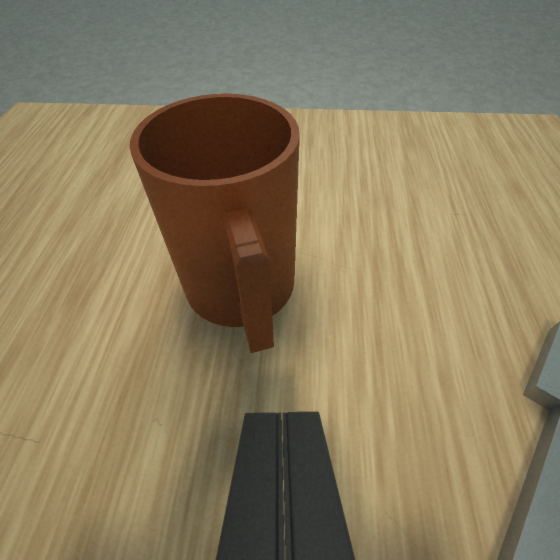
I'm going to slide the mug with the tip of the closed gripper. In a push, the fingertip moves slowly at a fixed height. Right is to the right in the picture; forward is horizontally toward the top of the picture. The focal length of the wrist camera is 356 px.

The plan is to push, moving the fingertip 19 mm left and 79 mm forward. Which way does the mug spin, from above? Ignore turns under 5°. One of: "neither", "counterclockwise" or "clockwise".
neither
